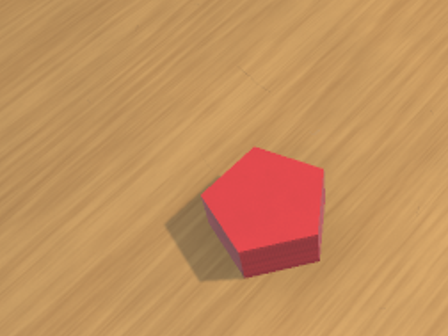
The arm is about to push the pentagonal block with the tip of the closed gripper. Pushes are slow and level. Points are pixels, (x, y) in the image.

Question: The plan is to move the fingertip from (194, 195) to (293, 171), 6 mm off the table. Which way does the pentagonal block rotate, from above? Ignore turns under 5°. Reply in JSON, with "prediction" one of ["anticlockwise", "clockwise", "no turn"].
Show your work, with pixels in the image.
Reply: In the image, it goes mostly right.
The center of mass is at (269, 212). Projected to the push's height, it's at (270, 219).
The push's line passes above the center of mass.
Pushing right, above the center of mass, turns it clockwise.
Answer: {"prediction": "clockwise"}
